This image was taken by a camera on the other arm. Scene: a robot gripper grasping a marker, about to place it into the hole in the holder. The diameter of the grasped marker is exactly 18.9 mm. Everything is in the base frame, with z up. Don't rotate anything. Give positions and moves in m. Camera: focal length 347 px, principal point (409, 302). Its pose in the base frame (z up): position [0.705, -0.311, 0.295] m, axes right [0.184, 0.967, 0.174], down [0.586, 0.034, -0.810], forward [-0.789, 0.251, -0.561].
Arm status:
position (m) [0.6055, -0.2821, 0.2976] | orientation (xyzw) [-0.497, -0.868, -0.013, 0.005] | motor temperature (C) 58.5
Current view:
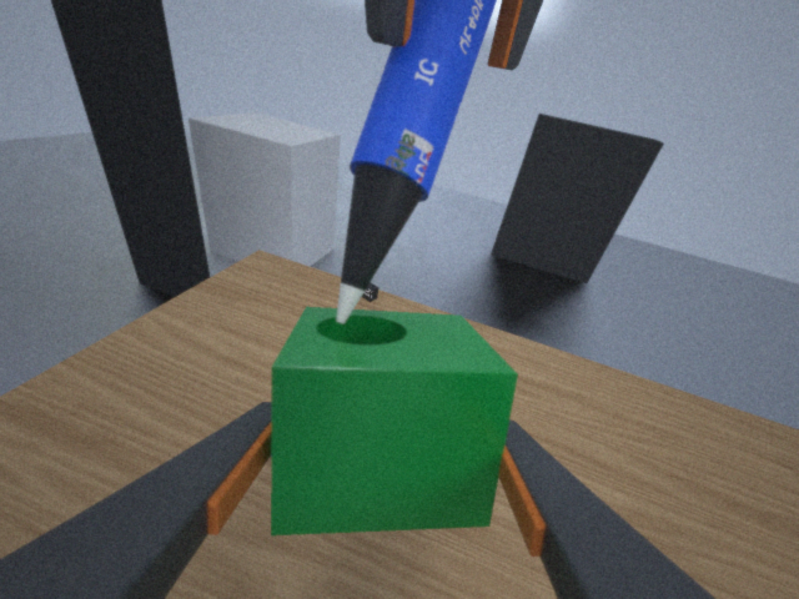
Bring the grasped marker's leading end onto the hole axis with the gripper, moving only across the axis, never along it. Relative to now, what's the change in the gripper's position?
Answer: [-0.0017, 0.0053, -0.0006]
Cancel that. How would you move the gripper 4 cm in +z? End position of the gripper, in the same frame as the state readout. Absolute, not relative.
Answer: [0.6055, -0.2821, 0.3376]
